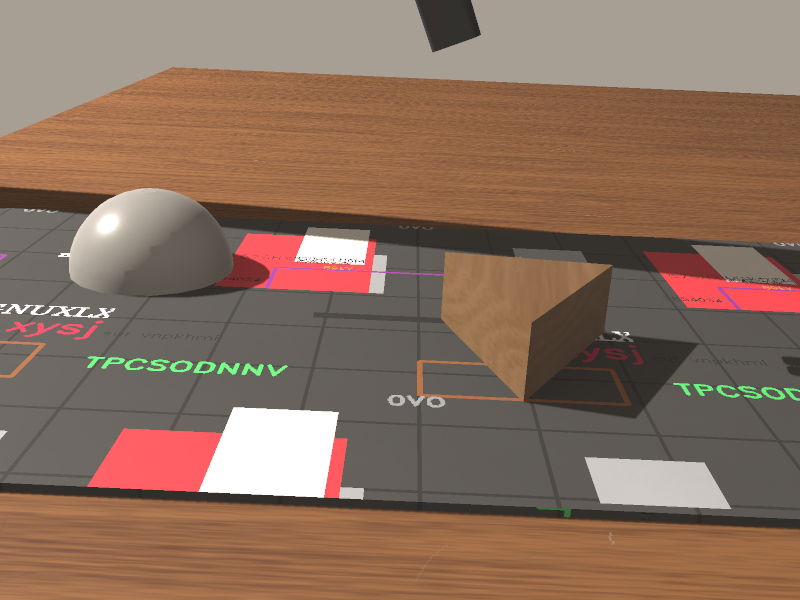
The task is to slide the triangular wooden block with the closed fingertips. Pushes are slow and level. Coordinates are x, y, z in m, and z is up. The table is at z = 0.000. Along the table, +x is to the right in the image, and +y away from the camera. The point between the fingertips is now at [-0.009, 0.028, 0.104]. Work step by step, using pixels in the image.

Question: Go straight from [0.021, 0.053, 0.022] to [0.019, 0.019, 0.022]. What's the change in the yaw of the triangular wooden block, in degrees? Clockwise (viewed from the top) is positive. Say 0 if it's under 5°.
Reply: Center of mass: [525, 313]
Path: [515, 253] to [521, 280]
Looking along the push, its line passes 0.002 m right of the center of mass.
That leaves almost no lever to turn it.
Answer: 0
